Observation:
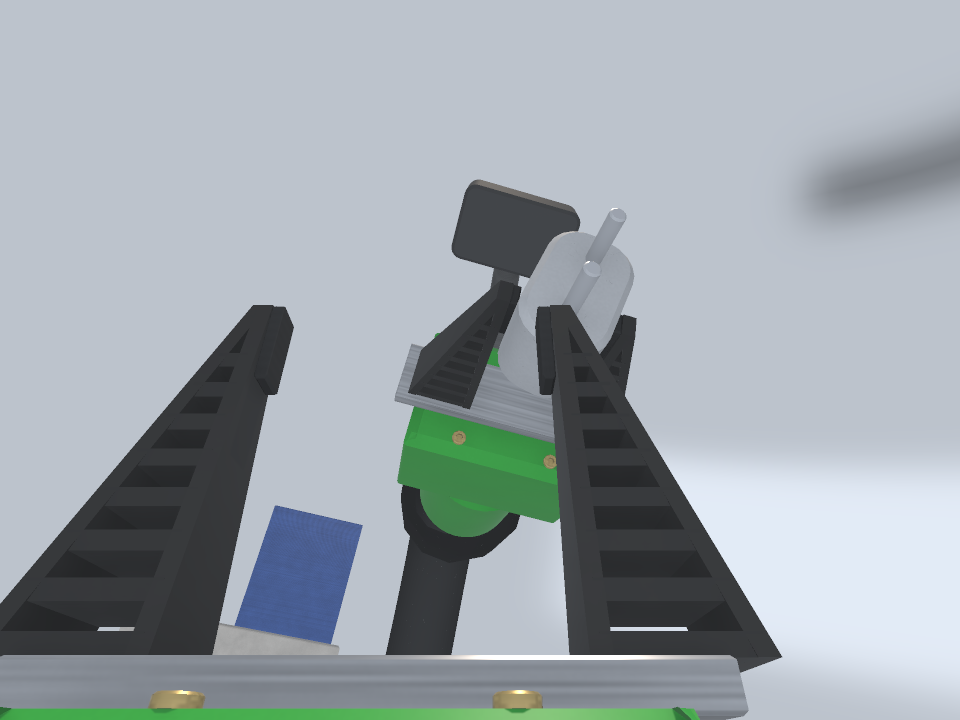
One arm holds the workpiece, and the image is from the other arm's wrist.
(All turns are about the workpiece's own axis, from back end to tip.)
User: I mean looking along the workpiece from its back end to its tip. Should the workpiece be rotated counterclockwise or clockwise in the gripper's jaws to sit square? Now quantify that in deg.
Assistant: clockwise, 13 degrees
